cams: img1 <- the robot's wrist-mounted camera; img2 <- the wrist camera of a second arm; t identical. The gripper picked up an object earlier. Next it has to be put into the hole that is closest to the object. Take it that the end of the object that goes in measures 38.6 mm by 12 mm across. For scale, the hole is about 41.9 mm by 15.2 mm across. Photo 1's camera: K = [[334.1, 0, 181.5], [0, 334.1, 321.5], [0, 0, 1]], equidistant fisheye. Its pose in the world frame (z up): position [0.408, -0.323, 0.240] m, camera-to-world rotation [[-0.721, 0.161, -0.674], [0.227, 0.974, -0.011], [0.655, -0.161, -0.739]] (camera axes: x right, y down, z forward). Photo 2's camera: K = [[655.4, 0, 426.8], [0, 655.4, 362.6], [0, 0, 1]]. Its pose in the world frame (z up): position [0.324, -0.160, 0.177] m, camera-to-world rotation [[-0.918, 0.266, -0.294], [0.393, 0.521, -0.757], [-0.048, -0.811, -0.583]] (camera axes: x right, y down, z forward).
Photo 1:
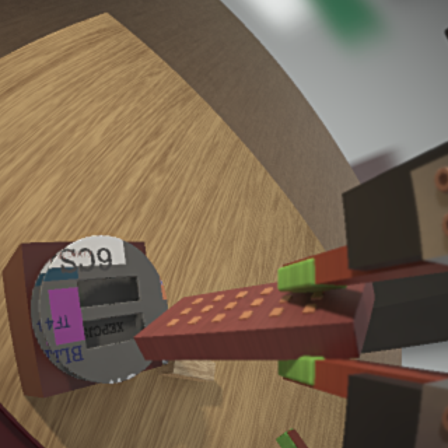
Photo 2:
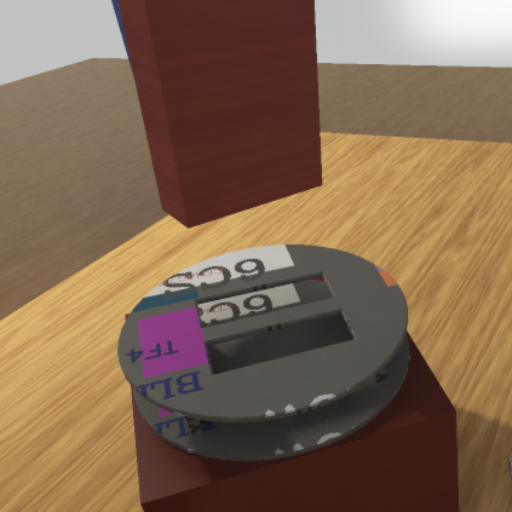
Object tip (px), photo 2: (246, 197)
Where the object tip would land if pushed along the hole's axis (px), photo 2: (276, 342)

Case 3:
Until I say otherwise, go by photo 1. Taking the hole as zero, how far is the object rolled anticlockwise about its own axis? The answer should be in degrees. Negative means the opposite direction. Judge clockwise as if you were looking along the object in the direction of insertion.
23
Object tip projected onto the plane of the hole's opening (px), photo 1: (114, 331)
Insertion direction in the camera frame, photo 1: [-0.67, 0.07, 0.74]
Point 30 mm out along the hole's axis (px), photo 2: (262, 253)

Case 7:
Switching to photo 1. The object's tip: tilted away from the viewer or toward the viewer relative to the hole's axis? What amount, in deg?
Toward, 4 degrees
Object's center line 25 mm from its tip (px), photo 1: (205, 323)
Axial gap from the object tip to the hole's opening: 0.047 m

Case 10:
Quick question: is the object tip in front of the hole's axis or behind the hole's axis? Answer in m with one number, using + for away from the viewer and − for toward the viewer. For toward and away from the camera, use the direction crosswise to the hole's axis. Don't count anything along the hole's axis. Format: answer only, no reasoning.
-0.001

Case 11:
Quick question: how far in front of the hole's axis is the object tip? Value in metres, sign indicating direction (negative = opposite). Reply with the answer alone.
0.001
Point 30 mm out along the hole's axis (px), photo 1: (146, 327)
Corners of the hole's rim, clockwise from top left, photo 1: (83, 321), (142, 312), (146, 336), (87, 348)
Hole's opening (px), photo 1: (116, 329)

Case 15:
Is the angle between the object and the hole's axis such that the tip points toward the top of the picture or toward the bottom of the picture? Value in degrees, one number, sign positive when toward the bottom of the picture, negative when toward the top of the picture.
0

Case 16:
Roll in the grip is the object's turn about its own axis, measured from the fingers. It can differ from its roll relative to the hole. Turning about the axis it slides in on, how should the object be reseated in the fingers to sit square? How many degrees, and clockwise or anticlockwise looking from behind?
30 degrees clockwise
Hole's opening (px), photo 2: (280, 339)
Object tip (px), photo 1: (164, 326)
